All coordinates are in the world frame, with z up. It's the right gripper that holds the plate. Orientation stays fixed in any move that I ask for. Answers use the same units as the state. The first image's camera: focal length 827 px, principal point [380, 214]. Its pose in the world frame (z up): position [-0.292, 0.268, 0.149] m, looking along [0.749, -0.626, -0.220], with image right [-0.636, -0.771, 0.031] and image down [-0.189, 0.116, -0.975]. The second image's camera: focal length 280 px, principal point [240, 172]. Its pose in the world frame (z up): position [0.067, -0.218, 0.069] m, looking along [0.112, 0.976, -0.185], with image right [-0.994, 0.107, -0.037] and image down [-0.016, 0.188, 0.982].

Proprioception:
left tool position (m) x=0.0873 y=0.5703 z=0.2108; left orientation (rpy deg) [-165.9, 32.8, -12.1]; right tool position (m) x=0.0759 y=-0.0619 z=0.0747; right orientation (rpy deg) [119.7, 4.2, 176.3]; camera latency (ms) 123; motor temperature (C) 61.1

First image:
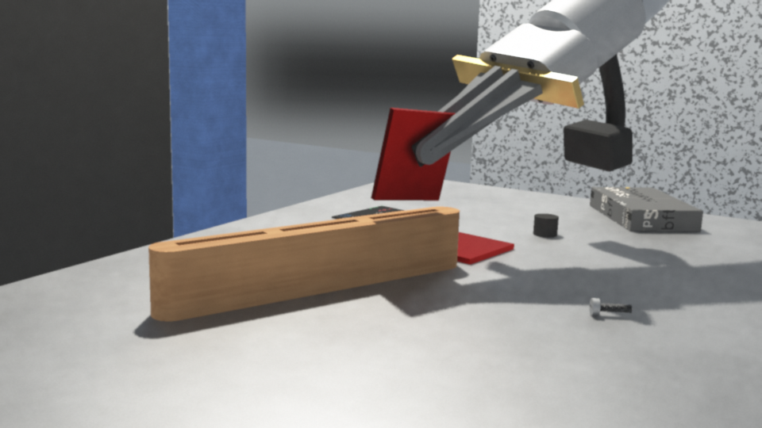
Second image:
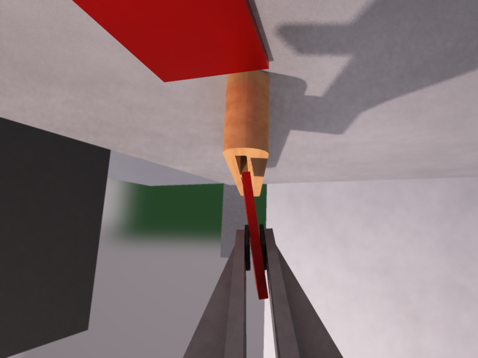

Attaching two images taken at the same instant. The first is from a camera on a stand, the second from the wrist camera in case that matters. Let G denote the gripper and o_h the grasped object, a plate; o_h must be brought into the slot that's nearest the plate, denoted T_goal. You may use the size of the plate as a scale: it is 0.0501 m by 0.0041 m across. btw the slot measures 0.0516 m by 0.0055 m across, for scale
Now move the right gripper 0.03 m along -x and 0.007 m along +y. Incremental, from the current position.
x=-0.0300 y=0.0070 z=0.0000
